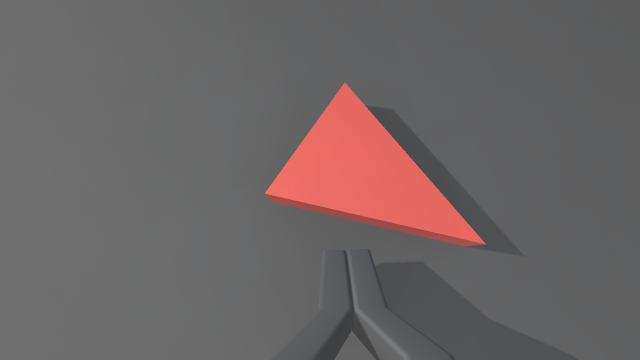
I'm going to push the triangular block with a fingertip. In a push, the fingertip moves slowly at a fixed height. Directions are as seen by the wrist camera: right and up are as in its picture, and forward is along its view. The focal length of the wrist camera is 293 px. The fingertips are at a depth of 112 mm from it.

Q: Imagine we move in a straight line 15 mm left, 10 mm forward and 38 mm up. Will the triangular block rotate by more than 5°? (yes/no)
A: yes
